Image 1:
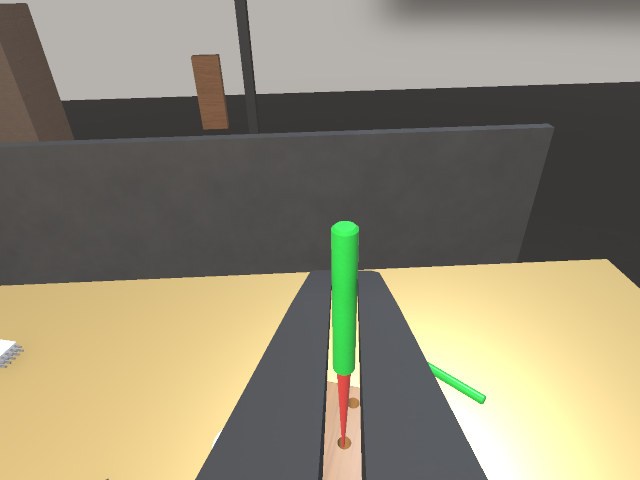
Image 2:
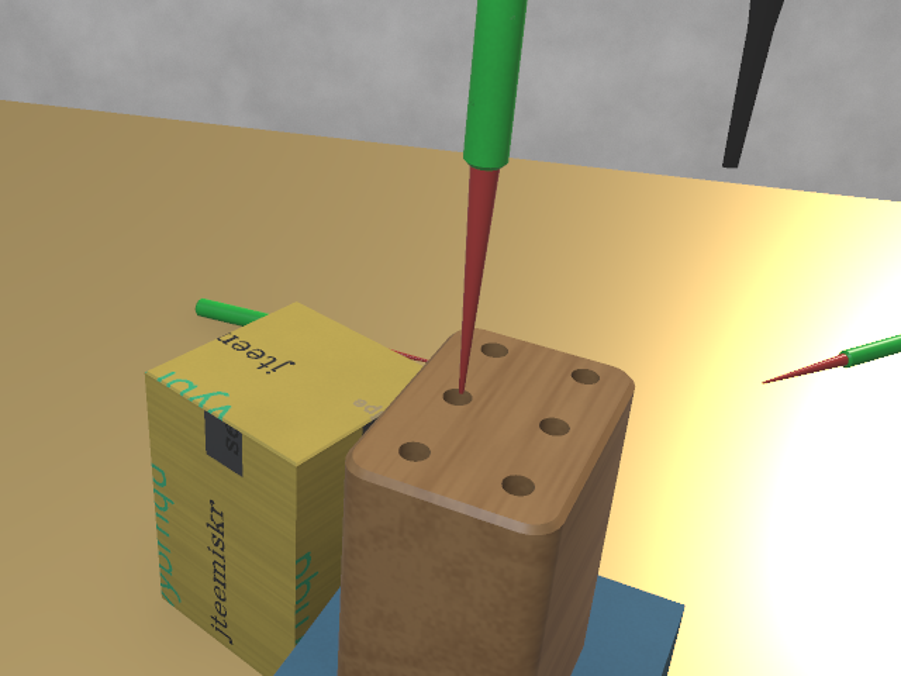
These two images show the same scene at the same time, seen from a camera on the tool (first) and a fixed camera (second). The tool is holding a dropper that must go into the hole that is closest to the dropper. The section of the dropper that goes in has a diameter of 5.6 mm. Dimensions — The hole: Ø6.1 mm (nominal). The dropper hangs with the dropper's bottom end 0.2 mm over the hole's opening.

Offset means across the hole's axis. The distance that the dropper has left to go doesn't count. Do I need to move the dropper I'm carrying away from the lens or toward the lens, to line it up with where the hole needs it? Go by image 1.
I need to move it away from the lens.
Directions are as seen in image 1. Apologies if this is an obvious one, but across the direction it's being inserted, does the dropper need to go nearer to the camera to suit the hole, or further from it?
further
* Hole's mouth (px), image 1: [344, 442]
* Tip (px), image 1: [343, 446]
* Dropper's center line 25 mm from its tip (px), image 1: [343, 410]
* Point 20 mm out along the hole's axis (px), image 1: [344, 414]
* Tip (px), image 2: [461, 392]
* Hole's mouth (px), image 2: [457, 397]
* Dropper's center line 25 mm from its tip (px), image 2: [472, 284]
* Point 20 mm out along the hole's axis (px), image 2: [465, 311]
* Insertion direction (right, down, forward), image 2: [-0.08, 0.85, 0.51]
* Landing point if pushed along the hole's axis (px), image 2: [461, 393]
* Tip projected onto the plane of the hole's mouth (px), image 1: [343, 446]
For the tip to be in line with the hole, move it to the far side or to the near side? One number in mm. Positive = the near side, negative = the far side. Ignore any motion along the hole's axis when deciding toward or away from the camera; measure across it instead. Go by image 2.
1.6
